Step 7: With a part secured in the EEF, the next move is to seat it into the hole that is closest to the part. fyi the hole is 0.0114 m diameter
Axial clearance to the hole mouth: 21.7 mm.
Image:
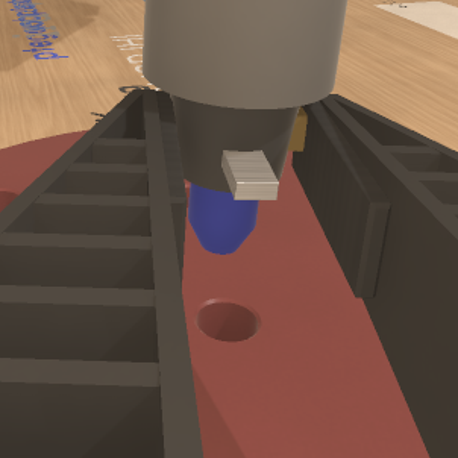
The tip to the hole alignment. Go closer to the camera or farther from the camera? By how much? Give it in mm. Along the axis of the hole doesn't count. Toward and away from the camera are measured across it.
farther, 9.1 mm
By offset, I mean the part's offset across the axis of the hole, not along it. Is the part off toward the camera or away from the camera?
toward the camera
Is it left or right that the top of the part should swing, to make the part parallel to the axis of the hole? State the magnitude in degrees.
left, 2°
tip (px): (219, 243)
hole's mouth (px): (227, 318)
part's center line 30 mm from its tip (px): (236, 68)
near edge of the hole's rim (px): (226, 339)
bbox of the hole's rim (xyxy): [196, 299, 258, 339]
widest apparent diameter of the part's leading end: 38 px
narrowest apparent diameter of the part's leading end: 21 px
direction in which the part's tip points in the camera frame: [-0.03, 0.93, 0.37]
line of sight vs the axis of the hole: 52°
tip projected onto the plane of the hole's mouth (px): (213, 351)
